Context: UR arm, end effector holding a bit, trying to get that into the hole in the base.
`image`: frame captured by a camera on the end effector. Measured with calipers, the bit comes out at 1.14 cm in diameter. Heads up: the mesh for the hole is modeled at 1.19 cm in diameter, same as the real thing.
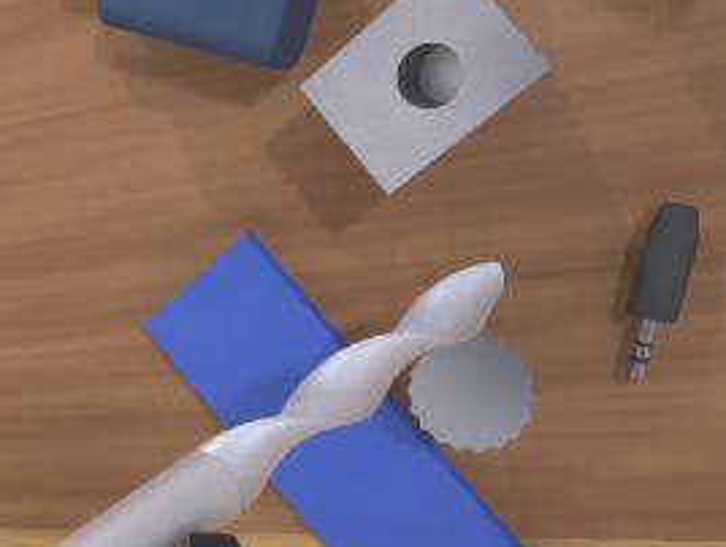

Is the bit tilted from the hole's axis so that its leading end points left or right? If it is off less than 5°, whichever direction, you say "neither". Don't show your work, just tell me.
right

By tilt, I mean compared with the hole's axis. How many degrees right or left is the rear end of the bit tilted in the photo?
28° left.

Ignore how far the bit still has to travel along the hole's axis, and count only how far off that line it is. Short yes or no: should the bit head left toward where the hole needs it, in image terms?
Yes

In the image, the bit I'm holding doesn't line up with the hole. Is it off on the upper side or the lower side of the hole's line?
lower

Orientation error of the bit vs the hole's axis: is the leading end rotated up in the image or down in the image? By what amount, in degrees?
18° up

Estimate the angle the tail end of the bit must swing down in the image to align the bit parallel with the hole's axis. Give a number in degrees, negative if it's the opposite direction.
-18

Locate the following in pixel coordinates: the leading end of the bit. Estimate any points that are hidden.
(488, 286)

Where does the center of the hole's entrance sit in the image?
(429, 76)

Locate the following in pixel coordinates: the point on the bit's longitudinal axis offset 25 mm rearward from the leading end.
(401, 349)

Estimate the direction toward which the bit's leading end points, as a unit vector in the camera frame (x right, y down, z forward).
[0.77, -0.43, 0.47]

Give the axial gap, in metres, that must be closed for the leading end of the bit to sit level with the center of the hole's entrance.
Can't tell exactly from nearly end-on: about 0.0010 to 0.0220 m. A look from the side would help.

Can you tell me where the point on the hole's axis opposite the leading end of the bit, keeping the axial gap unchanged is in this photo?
(425, 76)

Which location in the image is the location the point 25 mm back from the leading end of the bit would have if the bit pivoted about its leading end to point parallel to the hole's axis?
(477, 318)

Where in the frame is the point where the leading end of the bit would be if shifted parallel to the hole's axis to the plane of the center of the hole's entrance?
(491, 279)

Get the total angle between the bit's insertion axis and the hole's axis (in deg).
34

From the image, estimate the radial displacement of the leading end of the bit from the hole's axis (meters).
0.0394
